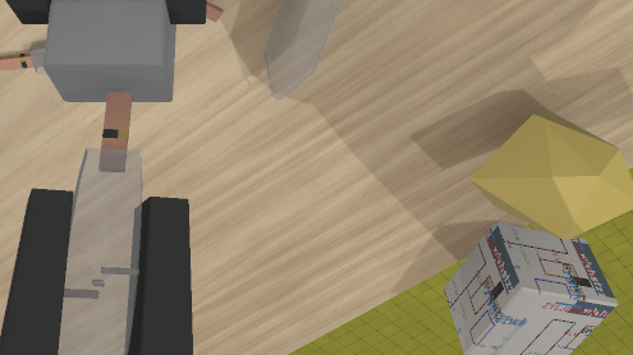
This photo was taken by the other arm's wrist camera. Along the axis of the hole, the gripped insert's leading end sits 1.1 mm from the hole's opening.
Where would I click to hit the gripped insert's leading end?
[120, 94]

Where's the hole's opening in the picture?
[111, 84]

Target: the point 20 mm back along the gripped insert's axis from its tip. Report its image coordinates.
[106, 218]

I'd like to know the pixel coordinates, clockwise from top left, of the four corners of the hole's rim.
[95, 81], [123, 81], [125, 86], [98, 86]

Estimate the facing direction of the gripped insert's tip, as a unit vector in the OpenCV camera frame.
[0.03, -0.90, 0.43]

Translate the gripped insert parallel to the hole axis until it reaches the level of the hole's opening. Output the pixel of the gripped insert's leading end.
[120, 88]

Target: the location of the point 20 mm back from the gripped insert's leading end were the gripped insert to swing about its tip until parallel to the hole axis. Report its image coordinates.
[110, 219]

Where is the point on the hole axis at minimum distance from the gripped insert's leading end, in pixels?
[110, 90]

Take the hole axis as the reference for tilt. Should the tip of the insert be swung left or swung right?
It should be swung left.

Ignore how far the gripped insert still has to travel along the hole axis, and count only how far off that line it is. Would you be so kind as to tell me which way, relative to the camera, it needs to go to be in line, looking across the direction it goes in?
Toward the camera

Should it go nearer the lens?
Yes

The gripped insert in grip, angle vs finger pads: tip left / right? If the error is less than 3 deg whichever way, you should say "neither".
neither

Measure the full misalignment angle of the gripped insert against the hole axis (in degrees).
1.6
